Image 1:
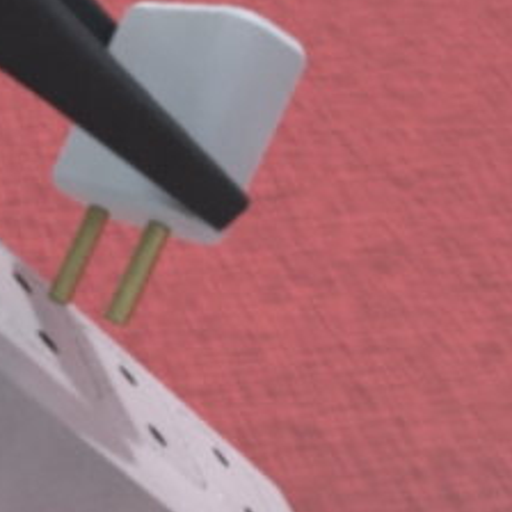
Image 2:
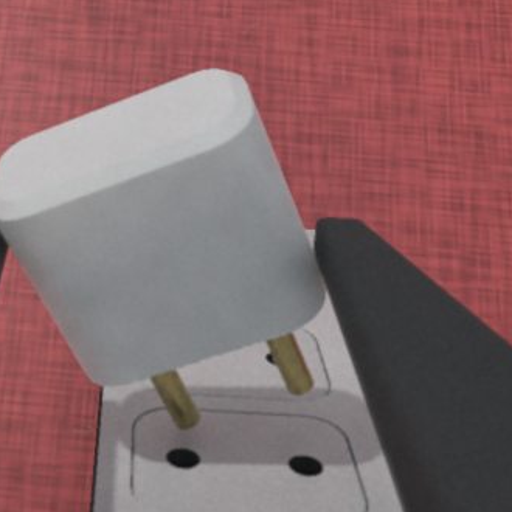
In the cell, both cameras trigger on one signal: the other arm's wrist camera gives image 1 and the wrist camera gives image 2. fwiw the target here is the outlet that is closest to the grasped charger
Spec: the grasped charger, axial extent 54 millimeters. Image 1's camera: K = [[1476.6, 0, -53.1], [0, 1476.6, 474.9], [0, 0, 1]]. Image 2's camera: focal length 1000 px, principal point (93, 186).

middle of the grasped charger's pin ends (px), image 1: (84, 312)
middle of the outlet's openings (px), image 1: (34, 311)
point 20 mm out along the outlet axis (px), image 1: (121, 236)
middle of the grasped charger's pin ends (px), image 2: (244, 404)
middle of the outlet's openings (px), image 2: (244, 462)
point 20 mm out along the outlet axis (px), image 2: (255, 349)
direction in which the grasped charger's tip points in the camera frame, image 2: [0.40, 0.77, 0.50]
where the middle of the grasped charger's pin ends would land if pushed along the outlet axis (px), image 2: (241, 435)
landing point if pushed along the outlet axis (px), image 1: (60, 333)

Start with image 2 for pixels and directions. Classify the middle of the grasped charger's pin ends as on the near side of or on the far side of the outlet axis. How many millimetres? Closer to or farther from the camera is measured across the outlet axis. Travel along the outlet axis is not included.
far side, 7.1 mm

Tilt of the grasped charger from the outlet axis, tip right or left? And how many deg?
right, 23°

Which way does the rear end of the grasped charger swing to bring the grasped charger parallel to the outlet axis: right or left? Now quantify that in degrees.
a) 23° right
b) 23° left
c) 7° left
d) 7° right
a

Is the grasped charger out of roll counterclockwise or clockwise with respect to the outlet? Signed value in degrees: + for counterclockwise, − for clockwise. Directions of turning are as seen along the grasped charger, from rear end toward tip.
1

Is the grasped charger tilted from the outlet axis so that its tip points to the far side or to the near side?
far side

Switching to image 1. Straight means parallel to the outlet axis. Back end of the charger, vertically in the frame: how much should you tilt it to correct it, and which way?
25°, down

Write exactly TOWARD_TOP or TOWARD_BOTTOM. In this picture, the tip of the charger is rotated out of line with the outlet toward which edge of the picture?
TOWARD_BOTTOM

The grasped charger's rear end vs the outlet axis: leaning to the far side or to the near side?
far side

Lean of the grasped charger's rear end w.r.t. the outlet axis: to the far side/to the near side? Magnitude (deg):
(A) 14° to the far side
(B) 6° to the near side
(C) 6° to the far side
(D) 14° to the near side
A
